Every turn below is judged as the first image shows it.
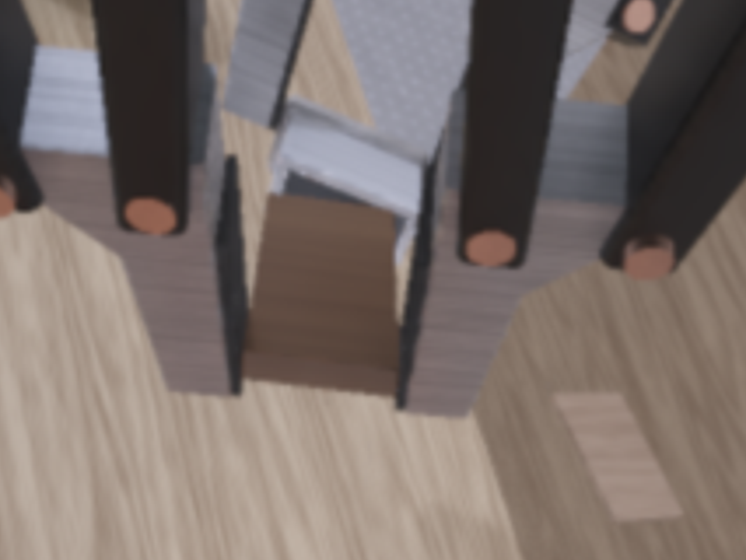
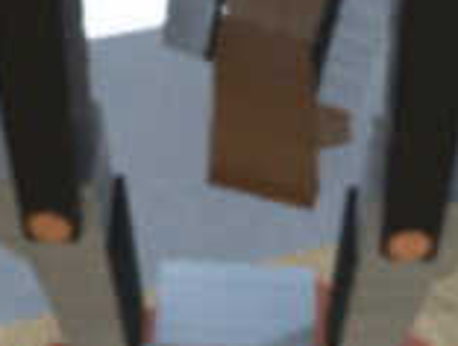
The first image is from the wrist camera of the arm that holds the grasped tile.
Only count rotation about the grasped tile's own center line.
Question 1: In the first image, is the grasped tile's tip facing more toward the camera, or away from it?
away

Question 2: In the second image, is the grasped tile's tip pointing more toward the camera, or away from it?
toward
